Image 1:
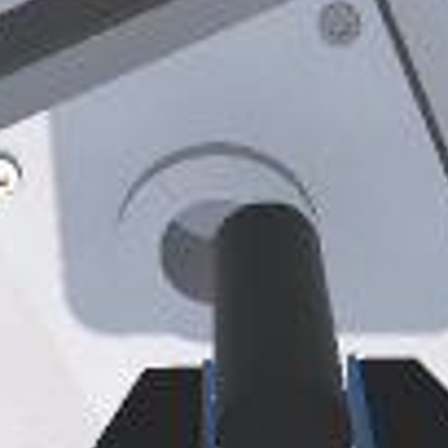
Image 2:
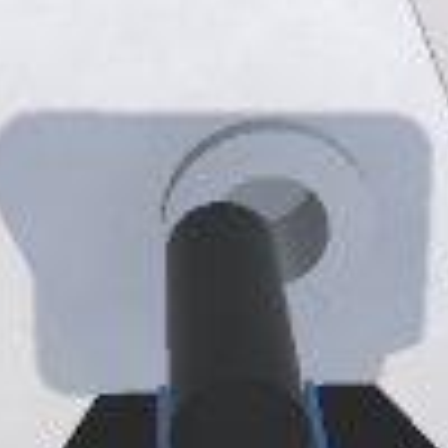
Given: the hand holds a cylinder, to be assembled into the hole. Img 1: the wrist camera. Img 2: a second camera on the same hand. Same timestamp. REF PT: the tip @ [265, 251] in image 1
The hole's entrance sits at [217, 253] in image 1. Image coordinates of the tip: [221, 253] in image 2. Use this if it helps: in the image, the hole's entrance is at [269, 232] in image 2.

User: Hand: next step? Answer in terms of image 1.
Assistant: Shift the cylinder 6.8 mm to the left and 1.3 mm further from the camera. Then guide it straight in.
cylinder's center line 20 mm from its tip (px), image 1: [272, 319]
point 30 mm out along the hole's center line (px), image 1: [220, 359]
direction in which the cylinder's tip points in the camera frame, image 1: [-0.02, -0.45, 0.89]
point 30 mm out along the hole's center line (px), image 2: [286, 334]
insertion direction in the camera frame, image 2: [-0.02, -0.45, 0.89]
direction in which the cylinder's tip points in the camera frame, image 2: [-0.02, -0.45, 0.89]
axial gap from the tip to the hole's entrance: 3.2 mm
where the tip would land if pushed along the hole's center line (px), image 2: [220, 244]
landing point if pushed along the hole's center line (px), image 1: [265, 241]
